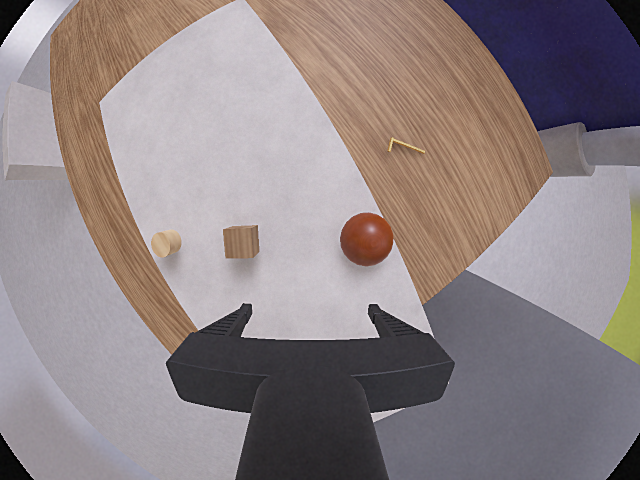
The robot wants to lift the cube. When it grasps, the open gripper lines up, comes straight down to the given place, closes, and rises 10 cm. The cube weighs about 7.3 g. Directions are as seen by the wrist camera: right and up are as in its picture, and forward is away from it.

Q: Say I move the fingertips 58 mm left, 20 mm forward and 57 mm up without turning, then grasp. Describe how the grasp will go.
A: It's held firmly, and lifts cleanly.

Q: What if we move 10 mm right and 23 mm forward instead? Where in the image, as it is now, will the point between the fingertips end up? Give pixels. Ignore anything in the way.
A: (324, 302)

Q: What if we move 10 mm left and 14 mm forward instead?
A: (297, 305)

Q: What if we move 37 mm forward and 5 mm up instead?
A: (311, 292)

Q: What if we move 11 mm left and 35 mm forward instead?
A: (299, 298)

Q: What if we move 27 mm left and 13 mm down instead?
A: (273, 326)

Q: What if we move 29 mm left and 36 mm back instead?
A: (257, 327)
